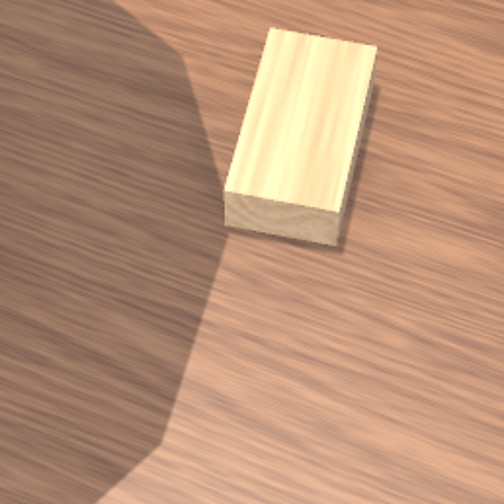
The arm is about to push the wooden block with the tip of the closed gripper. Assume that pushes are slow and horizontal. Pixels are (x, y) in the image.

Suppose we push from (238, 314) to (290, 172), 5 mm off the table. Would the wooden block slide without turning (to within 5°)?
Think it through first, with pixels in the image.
In the image, it goes mostly up.
The center of mass is at (302, 134). Projected to the push's height, it's at (302, 140).
The push's line passes through the center of mass.
Pushing up, through the center of mass, slides it with almost no turn.
Answer: Yes
